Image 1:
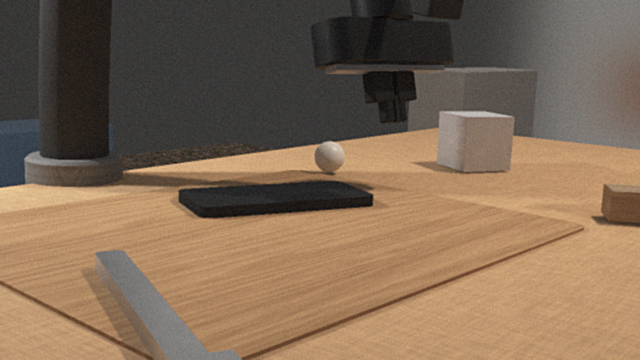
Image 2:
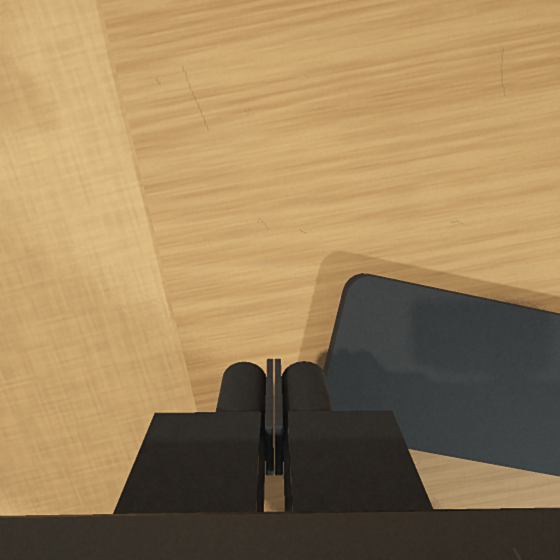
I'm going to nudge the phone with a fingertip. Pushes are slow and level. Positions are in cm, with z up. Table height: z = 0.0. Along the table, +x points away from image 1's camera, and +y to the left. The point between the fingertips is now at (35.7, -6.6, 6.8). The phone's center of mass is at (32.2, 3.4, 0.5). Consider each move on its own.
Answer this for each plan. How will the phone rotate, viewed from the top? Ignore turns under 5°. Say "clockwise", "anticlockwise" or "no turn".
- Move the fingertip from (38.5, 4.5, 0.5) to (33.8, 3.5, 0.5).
no turn
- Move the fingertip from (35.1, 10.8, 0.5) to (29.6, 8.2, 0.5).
anticlockwise
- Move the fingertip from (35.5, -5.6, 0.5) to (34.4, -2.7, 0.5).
no turn
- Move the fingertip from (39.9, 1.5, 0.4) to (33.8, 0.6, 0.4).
clockwise
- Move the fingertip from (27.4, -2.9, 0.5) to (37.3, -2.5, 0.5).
anticlockwise
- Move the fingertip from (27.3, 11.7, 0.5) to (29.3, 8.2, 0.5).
no turn
